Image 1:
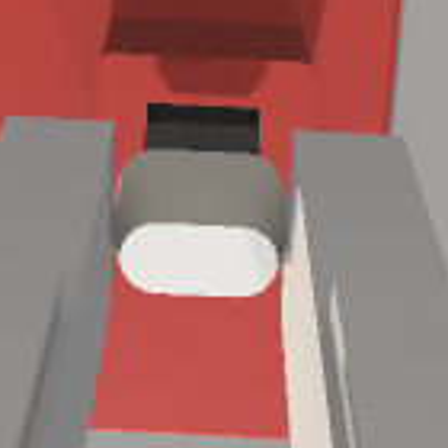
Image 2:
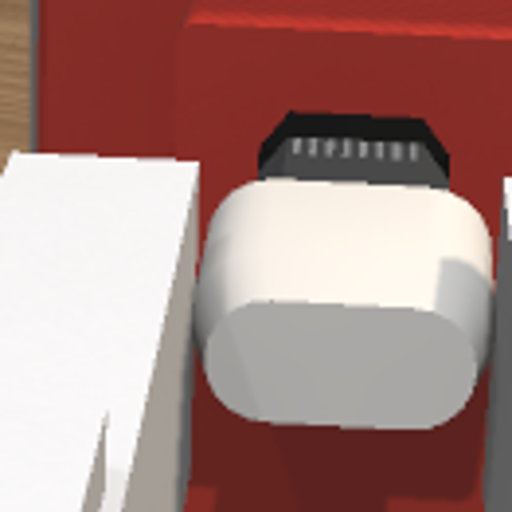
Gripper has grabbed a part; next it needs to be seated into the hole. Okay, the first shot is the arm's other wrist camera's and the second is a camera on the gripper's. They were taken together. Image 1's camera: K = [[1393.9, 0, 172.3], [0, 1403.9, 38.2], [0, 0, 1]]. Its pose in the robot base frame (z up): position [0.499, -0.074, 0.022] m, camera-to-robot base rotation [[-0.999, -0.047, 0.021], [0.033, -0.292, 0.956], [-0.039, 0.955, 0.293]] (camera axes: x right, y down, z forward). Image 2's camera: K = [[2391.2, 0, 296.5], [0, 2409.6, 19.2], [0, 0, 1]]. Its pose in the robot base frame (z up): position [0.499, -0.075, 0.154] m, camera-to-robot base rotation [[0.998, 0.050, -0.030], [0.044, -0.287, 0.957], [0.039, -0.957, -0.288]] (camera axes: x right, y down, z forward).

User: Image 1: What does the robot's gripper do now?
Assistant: It's lined up and straight, so push it straight in.
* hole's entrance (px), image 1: (202, 132)
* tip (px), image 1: (201, 149)
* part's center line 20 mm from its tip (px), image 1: (199, 212)
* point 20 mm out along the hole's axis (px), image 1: (200, 191)
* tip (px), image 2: (353, 184)
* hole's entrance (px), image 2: (354, 161)
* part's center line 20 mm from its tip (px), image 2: (346, 287)
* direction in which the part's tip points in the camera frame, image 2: [0.05, -0.28, 0.96]
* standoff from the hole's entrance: 6 mm
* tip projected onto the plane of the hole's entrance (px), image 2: (355, 158)
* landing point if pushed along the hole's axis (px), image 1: (201, 134)
